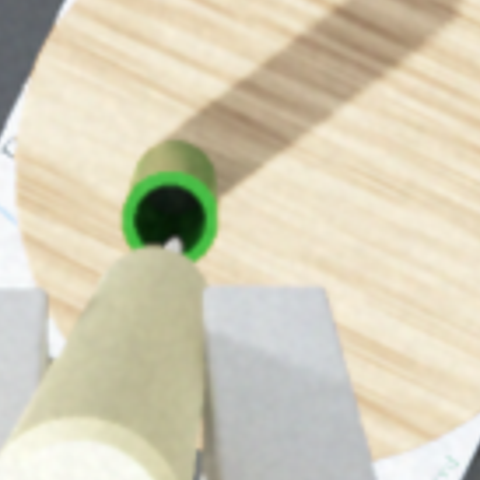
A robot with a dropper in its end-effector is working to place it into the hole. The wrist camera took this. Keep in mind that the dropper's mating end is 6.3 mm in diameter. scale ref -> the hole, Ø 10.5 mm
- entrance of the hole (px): (170, 220)
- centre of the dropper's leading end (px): (174, 244)
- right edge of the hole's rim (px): (206, 220)
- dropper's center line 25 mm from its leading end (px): (164, 275)
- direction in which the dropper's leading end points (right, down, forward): [0.08, 0.01, 1.00]
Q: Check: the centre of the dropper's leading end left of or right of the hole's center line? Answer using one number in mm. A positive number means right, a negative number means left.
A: +1.2
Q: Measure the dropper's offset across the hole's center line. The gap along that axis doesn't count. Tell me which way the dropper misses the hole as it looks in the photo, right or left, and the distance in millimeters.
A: Right, 1.2 millimeters
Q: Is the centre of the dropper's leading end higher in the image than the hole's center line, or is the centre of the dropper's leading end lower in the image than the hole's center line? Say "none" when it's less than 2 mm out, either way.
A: higher
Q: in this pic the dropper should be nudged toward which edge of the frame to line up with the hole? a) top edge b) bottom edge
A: b
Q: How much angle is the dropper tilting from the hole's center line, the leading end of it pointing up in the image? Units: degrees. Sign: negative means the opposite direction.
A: -2
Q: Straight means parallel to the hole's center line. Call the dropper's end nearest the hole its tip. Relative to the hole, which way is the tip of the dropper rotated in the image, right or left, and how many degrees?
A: Right, 2 degrees
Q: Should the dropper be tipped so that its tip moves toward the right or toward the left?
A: Its tip should move toward the left.
